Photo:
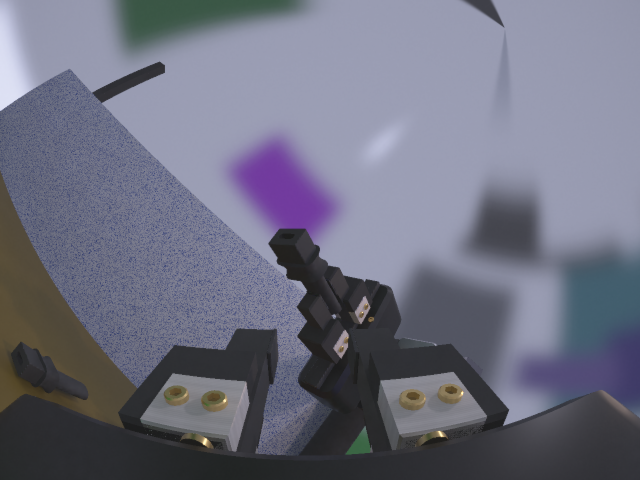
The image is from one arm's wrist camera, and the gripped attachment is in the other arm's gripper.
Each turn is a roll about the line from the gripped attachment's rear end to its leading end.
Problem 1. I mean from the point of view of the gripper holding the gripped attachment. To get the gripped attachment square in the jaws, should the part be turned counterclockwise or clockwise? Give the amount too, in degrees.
5.7° counterclockwise
